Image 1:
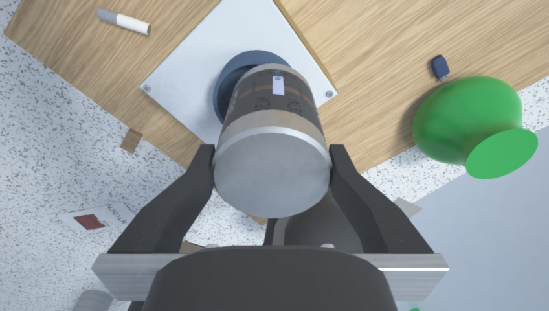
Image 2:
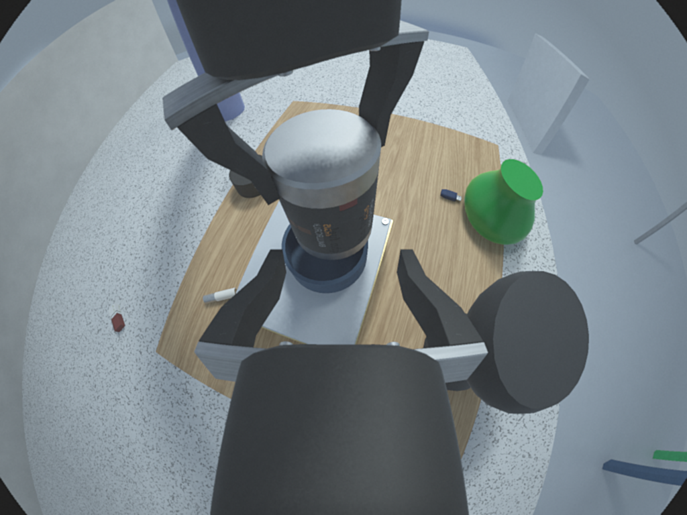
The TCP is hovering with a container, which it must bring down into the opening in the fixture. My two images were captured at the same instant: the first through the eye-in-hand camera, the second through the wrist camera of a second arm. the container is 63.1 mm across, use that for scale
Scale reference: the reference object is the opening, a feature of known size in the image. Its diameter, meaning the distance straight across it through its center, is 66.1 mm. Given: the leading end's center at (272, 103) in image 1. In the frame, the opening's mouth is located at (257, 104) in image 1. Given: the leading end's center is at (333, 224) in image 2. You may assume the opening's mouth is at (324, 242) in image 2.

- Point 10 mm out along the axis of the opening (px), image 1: (256, 110)
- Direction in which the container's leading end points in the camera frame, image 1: [0.00, -0.61, 0.79]
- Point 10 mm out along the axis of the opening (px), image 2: (322, 236)
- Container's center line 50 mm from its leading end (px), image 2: (327, 186)
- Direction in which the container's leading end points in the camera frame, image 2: [0.04, 0.37, 0.93]
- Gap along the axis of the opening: 8.4 mm
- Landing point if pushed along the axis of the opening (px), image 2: (333, 229)
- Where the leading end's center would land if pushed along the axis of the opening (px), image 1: (272, 98)
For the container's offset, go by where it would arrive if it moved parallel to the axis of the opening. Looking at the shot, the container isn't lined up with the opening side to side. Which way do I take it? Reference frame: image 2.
Left
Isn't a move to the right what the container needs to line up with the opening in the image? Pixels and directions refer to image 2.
No
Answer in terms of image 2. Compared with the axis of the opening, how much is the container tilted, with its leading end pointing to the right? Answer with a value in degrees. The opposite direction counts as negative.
-0.1
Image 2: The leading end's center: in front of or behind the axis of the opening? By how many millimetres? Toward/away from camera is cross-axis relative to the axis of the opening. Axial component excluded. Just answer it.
Behind, 9.9 mm
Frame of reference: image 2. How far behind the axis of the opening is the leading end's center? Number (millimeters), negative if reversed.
+9.9
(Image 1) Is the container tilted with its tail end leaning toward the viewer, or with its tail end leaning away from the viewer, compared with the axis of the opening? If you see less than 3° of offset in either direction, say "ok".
ok
